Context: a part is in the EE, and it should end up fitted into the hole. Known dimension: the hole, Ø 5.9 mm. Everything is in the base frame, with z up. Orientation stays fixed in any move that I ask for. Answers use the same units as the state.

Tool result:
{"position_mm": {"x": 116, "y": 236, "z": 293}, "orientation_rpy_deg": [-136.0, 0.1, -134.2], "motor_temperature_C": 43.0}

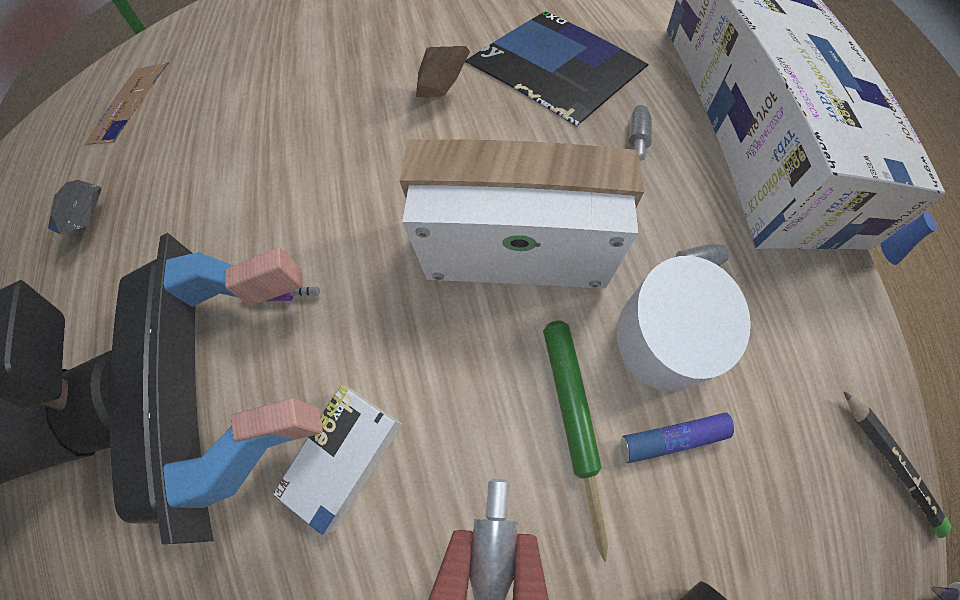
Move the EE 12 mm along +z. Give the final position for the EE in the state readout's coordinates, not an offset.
{"x": 116, "y": 236, "z": 305}
